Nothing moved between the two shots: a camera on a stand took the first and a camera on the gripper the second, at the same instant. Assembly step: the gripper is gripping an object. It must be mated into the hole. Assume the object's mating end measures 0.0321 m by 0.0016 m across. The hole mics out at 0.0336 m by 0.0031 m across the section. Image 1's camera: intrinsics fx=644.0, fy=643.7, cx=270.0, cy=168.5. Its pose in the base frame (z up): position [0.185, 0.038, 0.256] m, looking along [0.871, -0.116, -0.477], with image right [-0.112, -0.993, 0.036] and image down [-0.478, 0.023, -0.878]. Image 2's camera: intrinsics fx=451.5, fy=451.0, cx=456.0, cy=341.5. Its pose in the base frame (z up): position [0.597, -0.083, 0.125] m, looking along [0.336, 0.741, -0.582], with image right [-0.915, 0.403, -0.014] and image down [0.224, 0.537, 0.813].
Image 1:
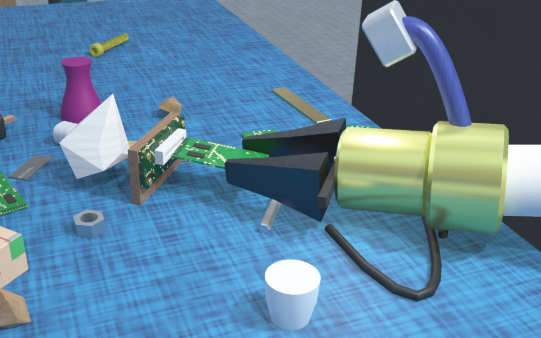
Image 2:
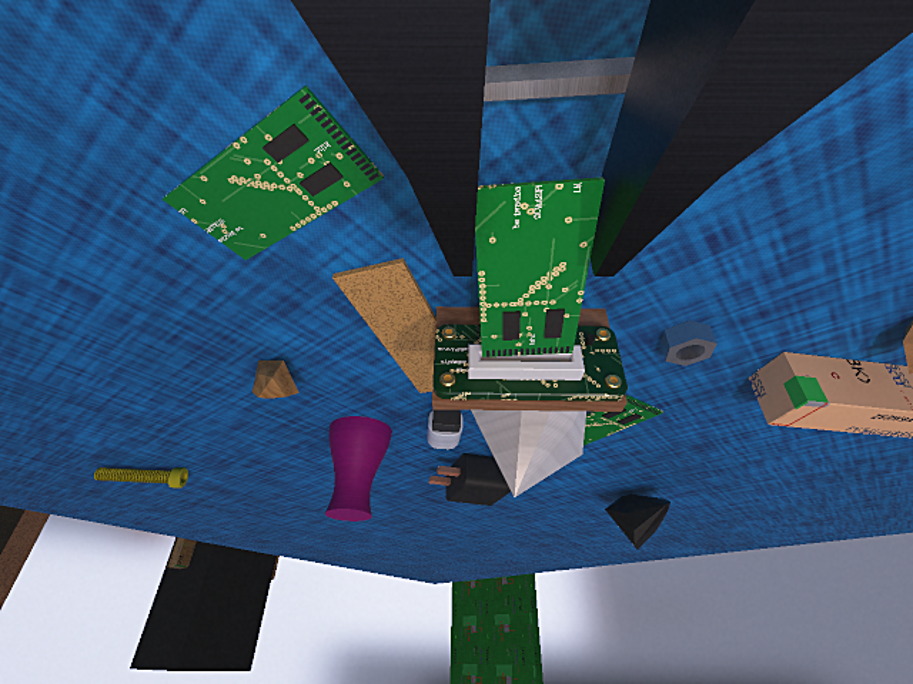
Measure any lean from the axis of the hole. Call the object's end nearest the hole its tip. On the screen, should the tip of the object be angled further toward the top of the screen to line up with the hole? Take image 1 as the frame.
No
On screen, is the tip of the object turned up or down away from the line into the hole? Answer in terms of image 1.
up
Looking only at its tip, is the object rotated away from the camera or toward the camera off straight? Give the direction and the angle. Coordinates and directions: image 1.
Toward the camera, 6°
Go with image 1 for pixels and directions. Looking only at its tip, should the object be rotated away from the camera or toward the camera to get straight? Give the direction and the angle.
Away from the camera, 6°
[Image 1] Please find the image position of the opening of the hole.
(175, 147)
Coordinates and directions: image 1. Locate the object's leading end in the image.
(178, 146)
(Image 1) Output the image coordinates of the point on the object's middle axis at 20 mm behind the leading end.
(203, 152)
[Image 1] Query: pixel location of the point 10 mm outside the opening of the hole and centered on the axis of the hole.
(187, 149)
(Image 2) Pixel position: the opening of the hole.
(525, 356)
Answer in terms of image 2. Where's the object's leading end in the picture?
(526, 353)
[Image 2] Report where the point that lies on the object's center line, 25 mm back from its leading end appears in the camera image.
(530, 304)
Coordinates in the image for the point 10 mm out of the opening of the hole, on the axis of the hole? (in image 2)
(529, 340)
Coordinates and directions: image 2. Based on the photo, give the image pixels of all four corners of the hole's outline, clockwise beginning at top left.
(479, 352), (571, 353), (572, 360), (479, 359)
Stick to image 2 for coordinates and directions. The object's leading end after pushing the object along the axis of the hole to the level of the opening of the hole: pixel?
(525, 358)
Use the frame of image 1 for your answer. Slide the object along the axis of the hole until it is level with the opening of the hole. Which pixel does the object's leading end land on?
(175, 146)
